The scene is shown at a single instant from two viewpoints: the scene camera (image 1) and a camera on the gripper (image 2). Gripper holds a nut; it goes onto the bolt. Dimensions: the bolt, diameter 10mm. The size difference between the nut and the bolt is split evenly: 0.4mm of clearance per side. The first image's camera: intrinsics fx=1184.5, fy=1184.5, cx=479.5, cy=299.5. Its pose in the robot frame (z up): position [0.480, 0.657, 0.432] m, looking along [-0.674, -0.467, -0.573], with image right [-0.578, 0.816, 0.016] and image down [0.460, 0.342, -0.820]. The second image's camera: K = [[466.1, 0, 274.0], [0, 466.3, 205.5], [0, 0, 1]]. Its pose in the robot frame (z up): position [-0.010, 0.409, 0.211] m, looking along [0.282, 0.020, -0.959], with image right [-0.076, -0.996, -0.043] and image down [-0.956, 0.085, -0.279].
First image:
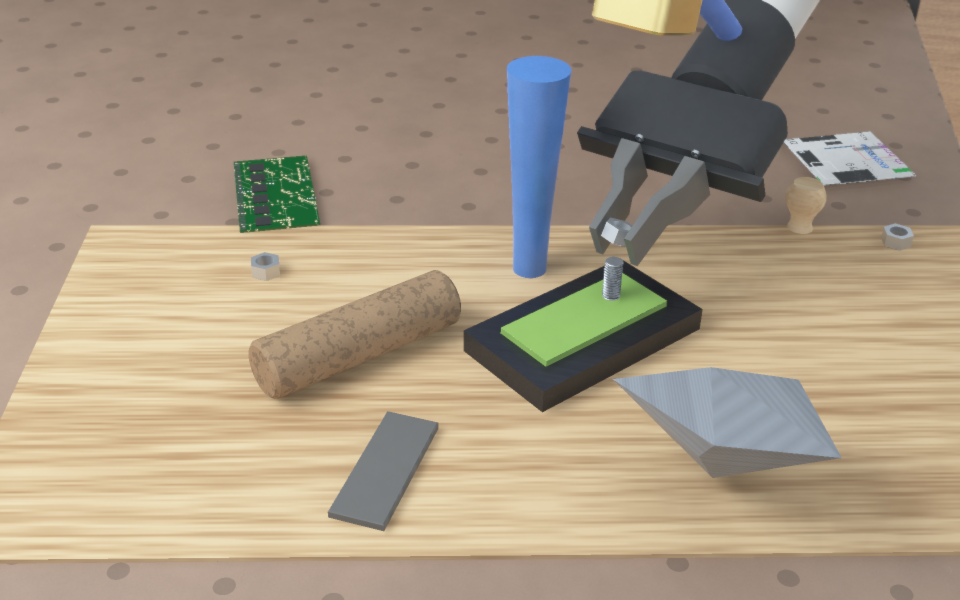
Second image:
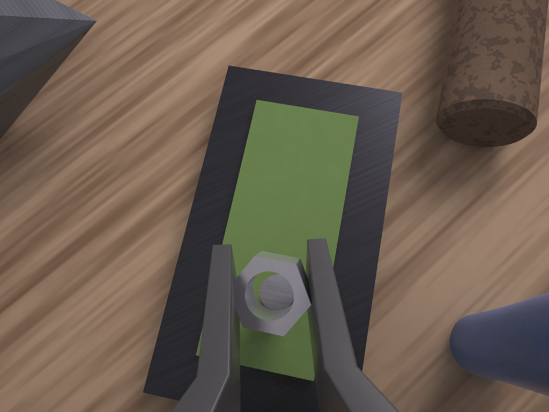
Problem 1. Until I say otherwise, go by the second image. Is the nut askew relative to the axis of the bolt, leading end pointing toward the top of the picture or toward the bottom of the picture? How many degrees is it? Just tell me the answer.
Up, 19°
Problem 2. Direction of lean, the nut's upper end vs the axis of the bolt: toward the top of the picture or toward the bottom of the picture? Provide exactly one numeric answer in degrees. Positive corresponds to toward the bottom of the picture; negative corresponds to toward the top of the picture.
19
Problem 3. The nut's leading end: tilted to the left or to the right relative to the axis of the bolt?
Right
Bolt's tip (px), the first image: (614, 261)
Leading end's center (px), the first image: (616, 239)
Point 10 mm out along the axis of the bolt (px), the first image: (615, 245)
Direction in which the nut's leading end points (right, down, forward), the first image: [-0.31, 0.86, 0.40]
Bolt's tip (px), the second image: (277, 292)
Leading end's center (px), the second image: (275, 287)
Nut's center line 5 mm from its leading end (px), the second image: (271, 292)
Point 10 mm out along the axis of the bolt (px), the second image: (276, 288)
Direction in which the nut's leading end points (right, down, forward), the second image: [0.16, -0.04, 0.99]
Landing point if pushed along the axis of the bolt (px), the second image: (277, 293)
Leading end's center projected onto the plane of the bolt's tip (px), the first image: (614, 261)
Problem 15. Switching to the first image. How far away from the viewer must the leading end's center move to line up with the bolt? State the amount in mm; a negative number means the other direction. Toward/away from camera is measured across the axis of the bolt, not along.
-0.2
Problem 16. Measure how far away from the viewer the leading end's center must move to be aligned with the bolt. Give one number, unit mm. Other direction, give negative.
-0.2
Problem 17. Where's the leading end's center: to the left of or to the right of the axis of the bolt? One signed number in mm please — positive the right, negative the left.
0.1
